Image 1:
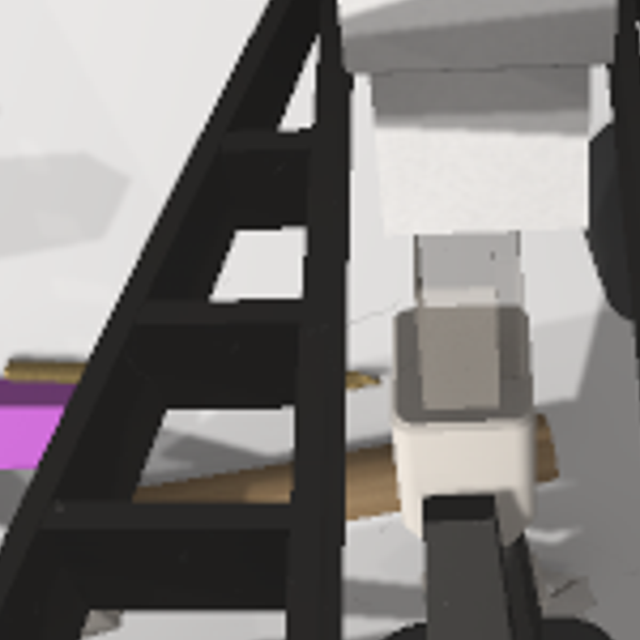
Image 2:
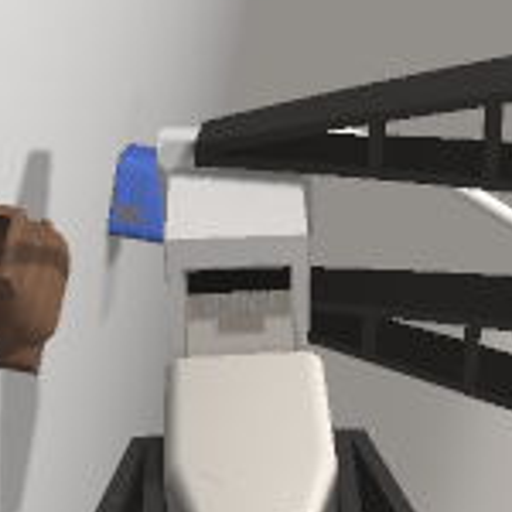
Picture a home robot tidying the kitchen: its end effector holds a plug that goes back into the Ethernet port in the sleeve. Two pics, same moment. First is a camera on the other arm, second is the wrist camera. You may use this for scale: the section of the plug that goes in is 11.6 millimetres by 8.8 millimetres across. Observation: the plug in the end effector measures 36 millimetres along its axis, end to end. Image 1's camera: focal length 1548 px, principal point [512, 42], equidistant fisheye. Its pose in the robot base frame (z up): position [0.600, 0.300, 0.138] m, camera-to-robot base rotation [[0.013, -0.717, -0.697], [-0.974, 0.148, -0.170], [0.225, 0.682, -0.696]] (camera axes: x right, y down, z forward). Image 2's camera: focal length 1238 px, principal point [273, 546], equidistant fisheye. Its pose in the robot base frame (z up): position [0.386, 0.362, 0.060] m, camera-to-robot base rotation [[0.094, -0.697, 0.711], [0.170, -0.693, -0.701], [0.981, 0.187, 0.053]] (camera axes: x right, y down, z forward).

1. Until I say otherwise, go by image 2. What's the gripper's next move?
Shift the plug 2.7 mm away from the camera. Then push it straight in.
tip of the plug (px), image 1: [454, 240]
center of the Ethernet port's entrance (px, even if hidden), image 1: [483, 163]
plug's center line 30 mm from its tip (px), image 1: [467, 465]
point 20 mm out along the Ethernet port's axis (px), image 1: [490, 332]
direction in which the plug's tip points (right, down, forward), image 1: [-0.02, -0.81, -0.58]
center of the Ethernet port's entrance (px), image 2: [239, 293]
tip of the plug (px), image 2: [239, 315]
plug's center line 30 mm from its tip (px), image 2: [251, 505]
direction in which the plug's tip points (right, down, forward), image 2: [-0.06, -0.71, 0.70]
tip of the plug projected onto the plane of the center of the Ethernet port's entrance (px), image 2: [238, 273]
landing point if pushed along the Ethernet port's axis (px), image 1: [449, 164]

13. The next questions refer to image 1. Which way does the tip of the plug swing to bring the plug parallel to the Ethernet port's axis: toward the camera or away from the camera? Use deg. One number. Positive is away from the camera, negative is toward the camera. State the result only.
-1
